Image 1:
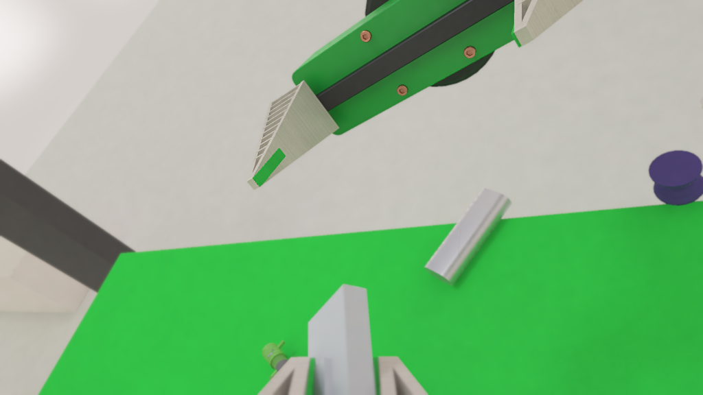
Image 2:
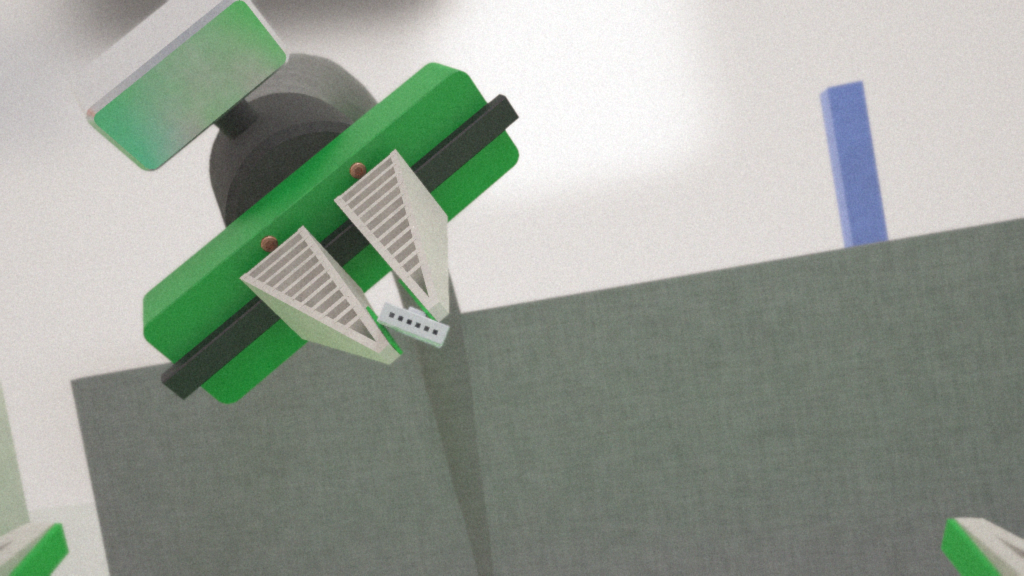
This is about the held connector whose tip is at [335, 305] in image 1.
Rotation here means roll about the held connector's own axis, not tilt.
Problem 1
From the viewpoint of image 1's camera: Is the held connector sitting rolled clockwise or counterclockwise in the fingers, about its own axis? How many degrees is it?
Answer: 28° clockwise
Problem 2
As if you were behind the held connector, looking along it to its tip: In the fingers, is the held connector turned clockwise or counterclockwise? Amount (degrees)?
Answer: 28° clockwise
